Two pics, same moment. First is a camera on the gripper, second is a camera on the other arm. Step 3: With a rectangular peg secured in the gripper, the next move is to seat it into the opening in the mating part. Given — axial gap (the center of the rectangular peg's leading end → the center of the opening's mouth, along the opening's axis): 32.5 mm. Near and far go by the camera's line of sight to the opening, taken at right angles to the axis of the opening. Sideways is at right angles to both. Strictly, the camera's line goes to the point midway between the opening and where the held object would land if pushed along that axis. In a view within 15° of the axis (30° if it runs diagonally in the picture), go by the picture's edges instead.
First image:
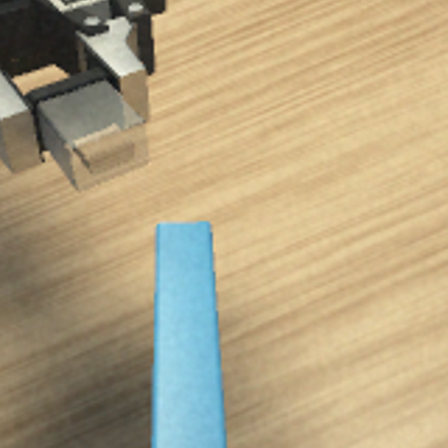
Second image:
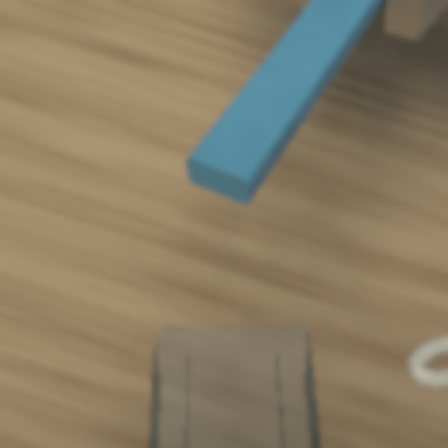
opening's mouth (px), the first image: (112, 157)
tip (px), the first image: (183, 232)
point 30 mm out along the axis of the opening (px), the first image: (170, 228)
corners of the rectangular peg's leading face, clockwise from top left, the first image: (155, 222), (211, 221), (211, 241), (156, 243)
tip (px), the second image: (217, 181)
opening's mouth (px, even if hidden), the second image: (232, 354)
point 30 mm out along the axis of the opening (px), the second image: (229, 191)
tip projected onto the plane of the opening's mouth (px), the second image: (218, 356)
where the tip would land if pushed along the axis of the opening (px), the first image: (119, 155)
